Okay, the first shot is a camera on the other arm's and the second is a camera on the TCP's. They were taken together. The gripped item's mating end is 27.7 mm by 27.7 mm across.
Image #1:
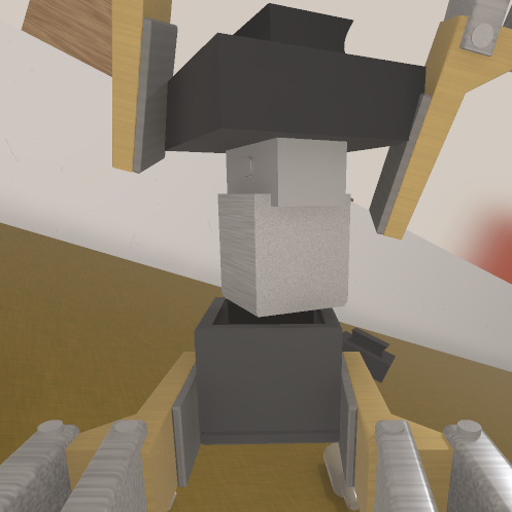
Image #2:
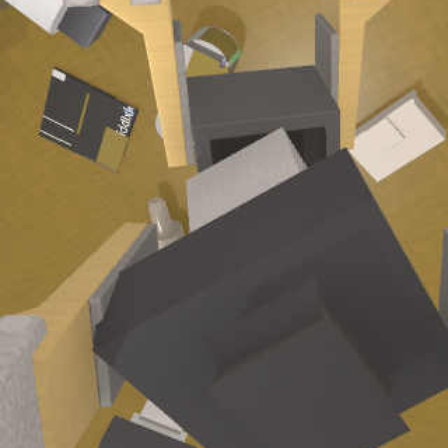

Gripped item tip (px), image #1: (282, 301)
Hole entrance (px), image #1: (270, 310)
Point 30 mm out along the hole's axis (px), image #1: (268, 206)
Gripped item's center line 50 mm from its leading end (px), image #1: (280, 120)
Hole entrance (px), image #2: (272, 182)
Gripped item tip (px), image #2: (260, 189)
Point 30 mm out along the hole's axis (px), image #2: (292, 250)
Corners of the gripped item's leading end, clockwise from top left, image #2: (189, 178), (280, 128), (325, 200), (242, 245)
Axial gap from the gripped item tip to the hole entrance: 2.6 mm
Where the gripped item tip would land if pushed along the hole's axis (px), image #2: (258, 184)
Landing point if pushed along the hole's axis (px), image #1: (282, 309)

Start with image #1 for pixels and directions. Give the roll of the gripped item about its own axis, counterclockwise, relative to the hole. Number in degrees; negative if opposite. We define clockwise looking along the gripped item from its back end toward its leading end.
25

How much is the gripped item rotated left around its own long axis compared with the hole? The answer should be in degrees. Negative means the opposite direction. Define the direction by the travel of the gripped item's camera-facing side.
-25

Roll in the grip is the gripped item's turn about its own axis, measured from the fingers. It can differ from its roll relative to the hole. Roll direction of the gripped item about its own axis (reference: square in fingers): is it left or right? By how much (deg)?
Right, 27 deg

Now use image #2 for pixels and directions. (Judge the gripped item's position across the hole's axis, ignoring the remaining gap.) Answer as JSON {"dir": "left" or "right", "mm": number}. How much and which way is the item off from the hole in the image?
{"dir": "left", "mm": 3.6}
